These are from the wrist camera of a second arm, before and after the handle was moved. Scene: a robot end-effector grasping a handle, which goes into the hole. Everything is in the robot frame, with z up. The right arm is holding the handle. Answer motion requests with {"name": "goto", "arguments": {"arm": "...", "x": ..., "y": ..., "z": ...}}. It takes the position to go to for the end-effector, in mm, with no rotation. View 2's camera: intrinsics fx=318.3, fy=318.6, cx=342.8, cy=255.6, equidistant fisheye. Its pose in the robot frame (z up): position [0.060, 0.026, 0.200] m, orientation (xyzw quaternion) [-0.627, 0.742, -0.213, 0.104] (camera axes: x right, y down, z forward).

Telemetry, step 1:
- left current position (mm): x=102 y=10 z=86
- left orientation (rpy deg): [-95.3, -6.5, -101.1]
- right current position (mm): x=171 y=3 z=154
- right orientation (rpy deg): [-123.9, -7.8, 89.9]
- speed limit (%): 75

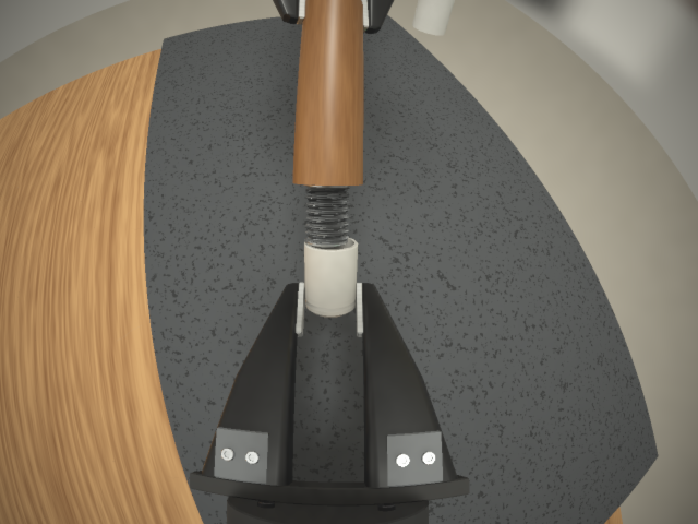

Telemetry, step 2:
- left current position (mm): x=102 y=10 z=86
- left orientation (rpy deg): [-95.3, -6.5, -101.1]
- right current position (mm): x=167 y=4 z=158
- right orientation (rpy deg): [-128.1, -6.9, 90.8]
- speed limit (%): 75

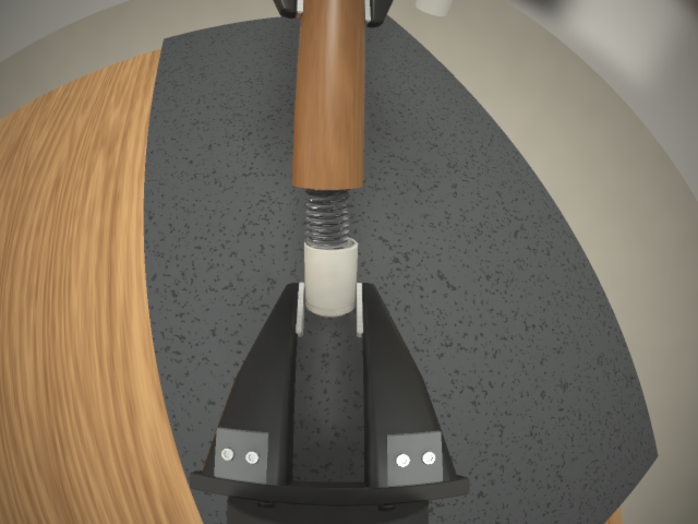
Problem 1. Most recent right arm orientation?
[-128.1, -6.9, 90.8]

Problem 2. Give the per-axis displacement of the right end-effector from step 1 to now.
x=-4 y=1 z=4

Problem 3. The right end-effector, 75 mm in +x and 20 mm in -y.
{"name": "goto", "arguments": {"arm": "right", "x": 242, "y": -16, "z": 158}}
